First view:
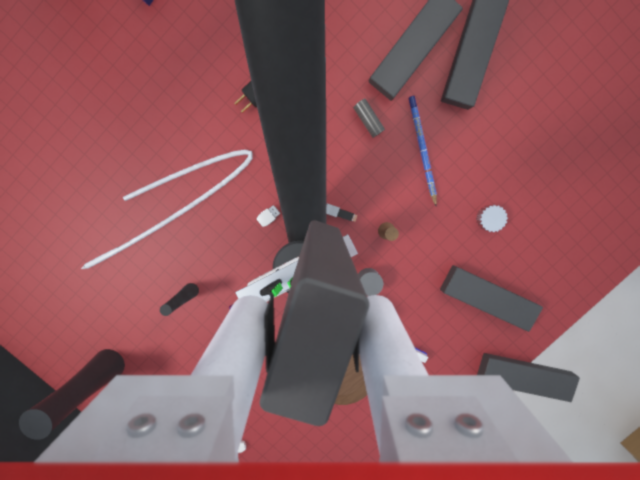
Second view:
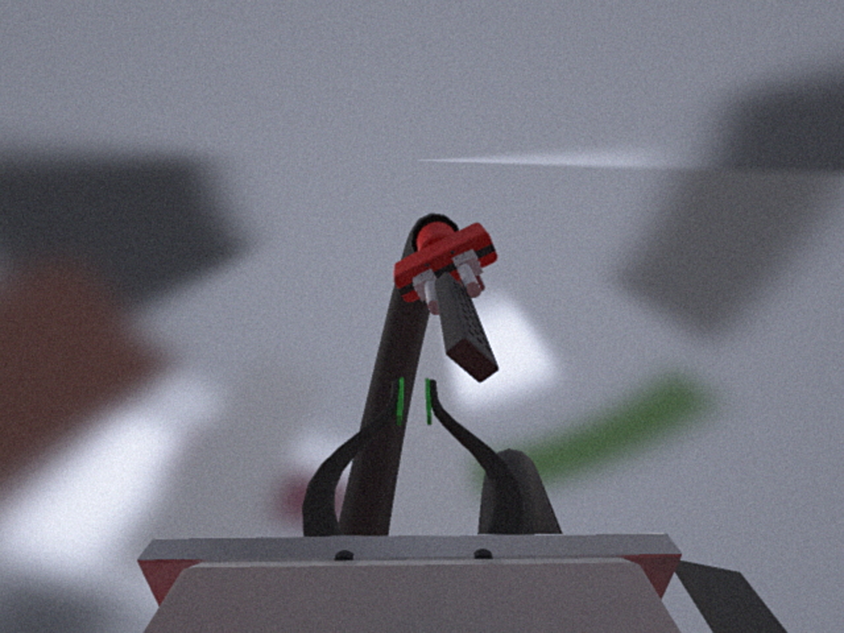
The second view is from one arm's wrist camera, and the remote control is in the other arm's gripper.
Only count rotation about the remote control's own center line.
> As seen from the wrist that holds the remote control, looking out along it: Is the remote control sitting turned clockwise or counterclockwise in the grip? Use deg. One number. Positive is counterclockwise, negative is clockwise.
-17.8
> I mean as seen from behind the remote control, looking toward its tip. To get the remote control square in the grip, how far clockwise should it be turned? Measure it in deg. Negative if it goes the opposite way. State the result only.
-17.8
